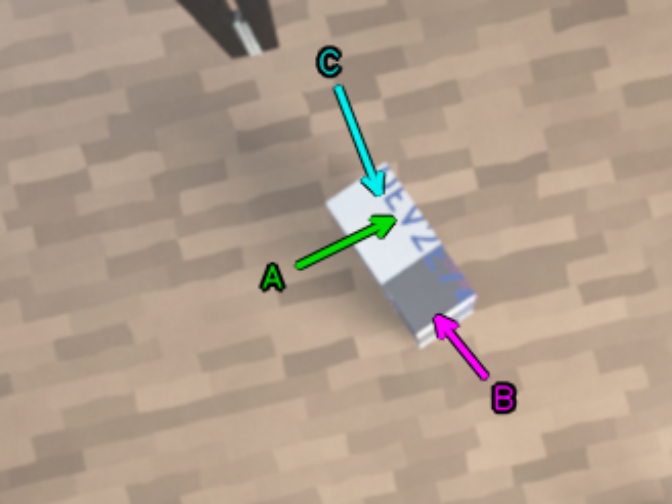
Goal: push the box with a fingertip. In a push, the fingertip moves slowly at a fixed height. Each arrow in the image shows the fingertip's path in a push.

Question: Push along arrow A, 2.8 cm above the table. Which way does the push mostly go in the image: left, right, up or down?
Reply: right

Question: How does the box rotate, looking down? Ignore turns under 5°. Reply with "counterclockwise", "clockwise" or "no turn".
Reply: clockwise
